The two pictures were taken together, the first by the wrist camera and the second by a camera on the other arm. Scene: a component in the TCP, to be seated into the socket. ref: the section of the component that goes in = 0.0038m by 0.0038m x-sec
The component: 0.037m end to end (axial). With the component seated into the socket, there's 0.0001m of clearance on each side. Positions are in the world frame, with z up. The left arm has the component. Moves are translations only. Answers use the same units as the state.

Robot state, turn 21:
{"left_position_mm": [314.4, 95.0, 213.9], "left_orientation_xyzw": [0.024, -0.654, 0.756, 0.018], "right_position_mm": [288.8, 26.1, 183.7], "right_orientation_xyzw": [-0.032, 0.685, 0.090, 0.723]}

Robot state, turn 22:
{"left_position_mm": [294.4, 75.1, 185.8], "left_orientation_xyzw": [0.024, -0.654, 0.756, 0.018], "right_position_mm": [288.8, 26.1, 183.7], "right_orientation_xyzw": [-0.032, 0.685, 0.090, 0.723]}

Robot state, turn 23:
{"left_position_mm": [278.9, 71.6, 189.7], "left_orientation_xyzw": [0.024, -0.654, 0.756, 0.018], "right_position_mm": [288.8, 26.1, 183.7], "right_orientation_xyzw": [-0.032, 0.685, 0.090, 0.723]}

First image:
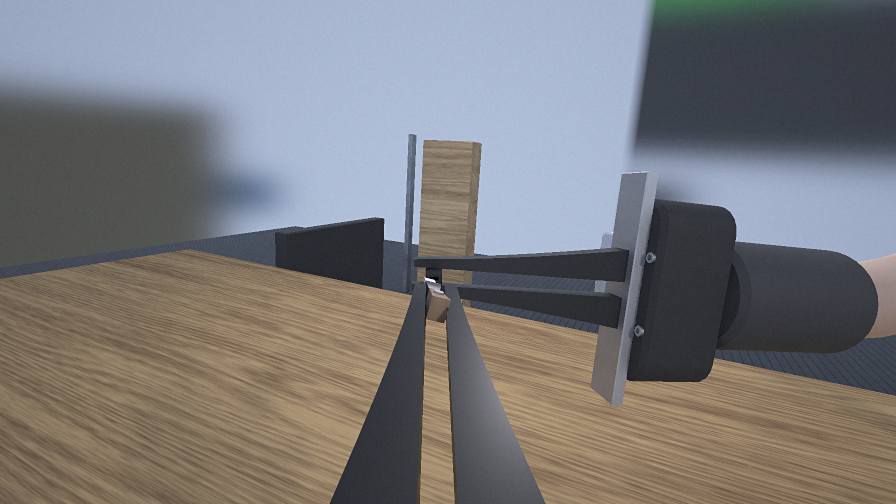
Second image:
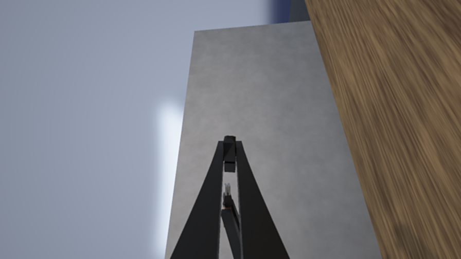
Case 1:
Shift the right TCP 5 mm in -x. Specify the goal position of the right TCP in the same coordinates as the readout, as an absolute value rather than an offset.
[283.8, 26.1, 183.7]

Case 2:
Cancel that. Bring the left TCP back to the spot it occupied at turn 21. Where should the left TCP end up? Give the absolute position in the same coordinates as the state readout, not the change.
[314.4, 95.0, 213.9]
